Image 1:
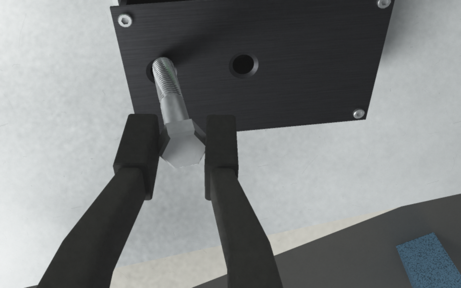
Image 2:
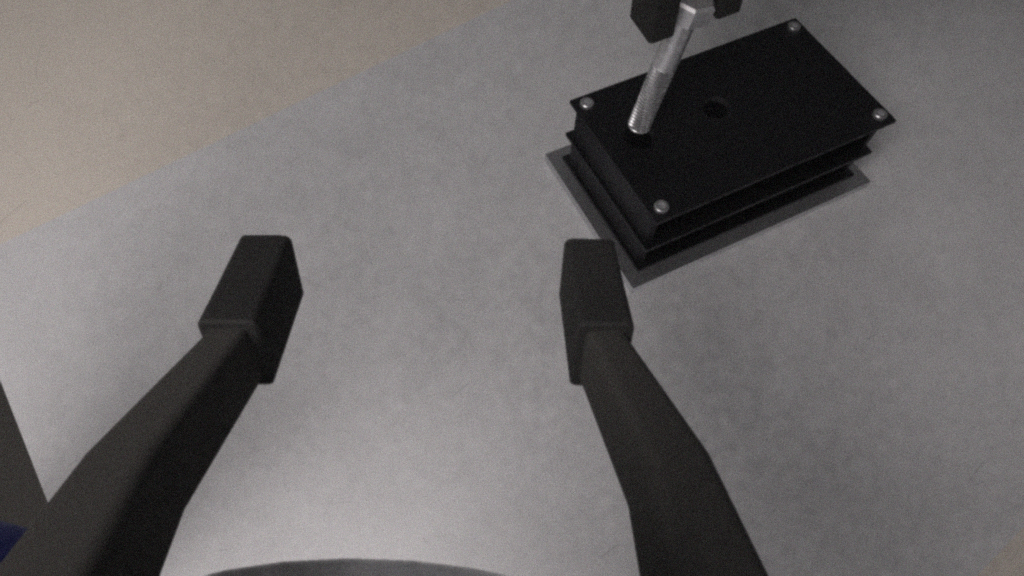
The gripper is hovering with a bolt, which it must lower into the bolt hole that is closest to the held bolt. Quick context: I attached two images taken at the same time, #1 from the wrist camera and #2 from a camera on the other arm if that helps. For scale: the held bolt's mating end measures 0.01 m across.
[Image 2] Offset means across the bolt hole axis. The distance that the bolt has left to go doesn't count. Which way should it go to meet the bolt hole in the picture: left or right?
Right

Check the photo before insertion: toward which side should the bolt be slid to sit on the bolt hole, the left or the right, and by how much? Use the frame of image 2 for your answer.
The right, 2 mm

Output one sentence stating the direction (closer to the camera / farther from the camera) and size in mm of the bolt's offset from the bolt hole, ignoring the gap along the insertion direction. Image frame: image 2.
The bolt is 4 mm farther from the camera.

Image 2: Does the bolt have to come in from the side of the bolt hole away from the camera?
Yes

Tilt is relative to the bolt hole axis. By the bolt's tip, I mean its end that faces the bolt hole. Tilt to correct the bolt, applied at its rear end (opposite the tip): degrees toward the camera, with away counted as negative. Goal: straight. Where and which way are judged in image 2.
6°

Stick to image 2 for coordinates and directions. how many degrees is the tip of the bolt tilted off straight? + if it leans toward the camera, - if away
+6°

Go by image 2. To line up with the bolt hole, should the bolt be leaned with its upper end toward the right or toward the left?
Its upper end should be leaned toward the left.

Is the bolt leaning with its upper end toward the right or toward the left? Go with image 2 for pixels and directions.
Its upper end is leaning toward the right.

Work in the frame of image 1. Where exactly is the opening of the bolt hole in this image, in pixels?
(161, 72)

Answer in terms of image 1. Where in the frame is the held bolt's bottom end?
(162, 66)

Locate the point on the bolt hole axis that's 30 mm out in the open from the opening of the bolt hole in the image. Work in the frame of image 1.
(159, 107)

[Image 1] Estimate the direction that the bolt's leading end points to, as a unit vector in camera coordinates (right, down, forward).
[-0.25, -0.62, 0.75]

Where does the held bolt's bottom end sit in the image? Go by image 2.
(638, 126)

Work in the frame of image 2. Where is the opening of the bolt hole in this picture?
(640, 138)

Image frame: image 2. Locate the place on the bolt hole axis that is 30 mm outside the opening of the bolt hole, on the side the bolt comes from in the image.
(654, 87)

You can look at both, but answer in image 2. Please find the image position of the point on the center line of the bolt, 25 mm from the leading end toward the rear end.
(657, 81)

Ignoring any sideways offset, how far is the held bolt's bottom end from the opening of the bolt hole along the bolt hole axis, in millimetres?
3 mm

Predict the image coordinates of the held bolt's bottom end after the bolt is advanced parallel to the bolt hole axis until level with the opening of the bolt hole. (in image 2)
(637, 130)

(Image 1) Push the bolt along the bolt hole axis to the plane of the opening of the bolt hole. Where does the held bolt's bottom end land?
(162, 63)
